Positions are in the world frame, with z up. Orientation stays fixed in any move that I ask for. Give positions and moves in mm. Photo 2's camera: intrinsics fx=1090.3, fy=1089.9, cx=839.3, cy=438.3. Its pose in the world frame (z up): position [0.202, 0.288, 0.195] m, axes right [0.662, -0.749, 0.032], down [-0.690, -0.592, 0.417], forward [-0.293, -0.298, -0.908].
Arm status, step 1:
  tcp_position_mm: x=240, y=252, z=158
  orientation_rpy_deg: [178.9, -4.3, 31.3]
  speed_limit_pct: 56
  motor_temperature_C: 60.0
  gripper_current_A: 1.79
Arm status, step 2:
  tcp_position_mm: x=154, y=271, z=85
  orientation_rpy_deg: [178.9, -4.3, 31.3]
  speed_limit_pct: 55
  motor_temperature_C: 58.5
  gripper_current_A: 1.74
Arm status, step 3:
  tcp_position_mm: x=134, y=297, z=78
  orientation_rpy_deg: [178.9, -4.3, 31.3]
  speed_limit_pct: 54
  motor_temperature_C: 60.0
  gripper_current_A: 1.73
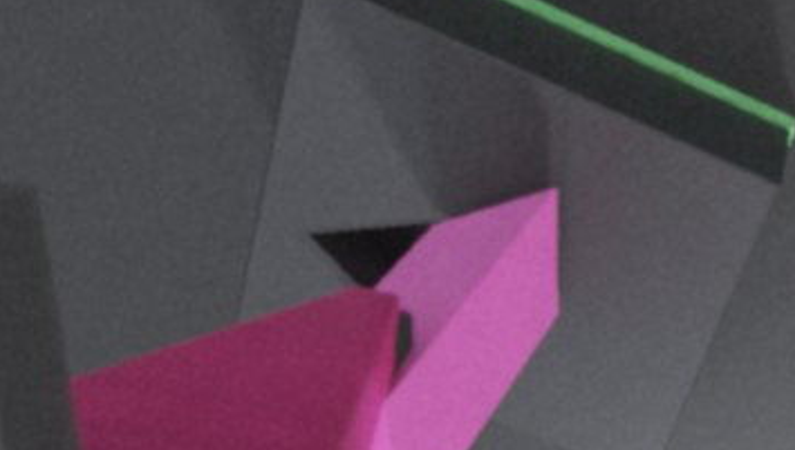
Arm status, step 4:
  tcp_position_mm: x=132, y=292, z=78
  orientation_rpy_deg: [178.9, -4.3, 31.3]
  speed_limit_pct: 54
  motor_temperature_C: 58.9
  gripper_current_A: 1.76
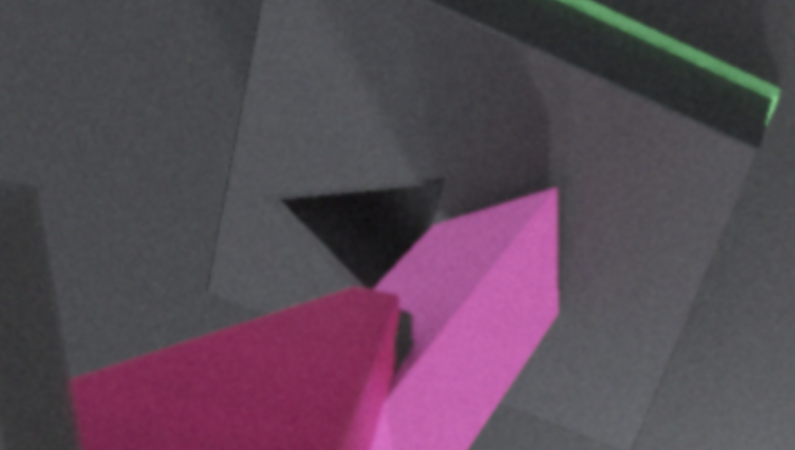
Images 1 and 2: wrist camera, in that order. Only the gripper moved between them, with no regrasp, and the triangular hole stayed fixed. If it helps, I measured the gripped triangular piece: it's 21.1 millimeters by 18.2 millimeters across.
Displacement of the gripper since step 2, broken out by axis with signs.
x=-22, y=21, z=-7

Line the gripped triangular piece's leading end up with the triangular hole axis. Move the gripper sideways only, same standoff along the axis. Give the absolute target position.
x=117, y=308, z=77
